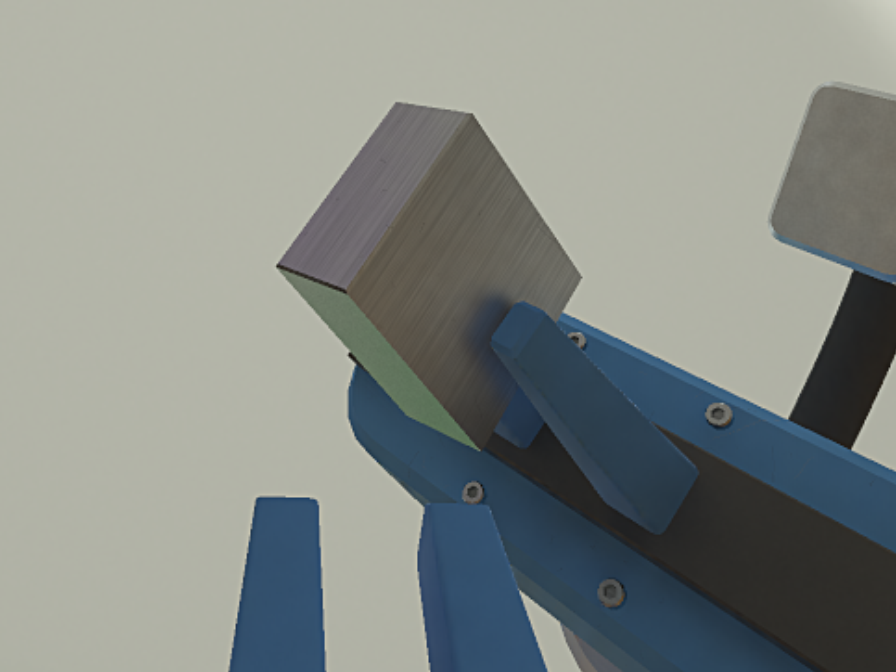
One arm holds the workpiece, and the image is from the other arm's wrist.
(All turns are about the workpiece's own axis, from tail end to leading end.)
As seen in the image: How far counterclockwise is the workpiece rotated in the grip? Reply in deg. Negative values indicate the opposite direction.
6
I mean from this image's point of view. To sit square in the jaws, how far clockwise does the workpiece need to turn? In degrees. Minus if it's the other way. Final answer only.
6
